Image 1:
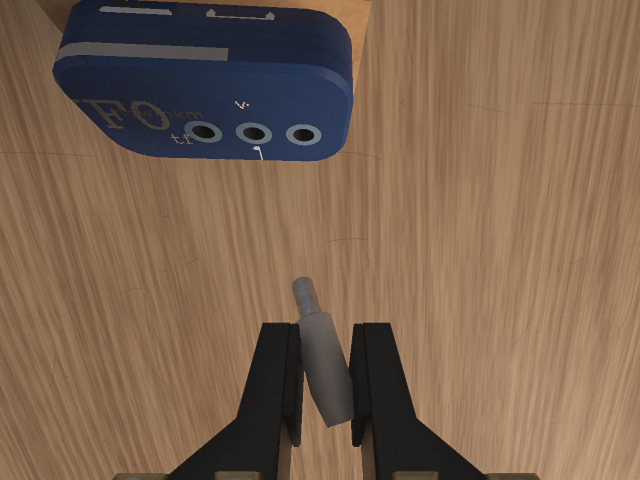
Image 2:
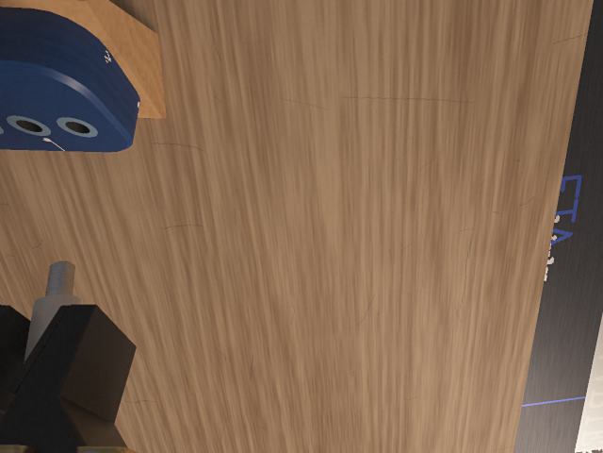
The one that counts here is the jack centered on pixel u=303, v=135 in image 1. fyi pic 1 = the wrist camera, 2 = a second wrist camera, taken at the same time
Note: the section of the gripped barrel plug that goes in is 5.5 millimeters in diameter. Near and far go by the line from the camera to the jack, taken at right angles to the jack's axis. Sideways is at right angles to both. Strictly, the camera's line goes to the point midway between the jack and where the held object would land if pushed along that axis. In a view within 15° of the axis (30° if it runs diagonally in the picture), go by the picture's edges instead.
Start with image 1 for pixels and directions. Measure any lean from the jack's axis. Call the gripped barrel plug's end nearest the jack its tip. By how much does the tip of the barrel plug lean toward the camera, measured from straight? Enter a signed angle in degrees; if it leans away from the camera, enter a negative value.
-16°

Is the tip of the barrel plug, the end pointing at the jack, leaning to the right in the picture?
No

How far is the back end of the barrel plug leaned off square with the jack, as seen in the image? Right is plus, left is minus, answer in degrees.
16°

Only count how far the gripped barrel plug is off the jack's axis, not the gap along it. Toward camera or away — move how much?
6.5 mm toward the camera.
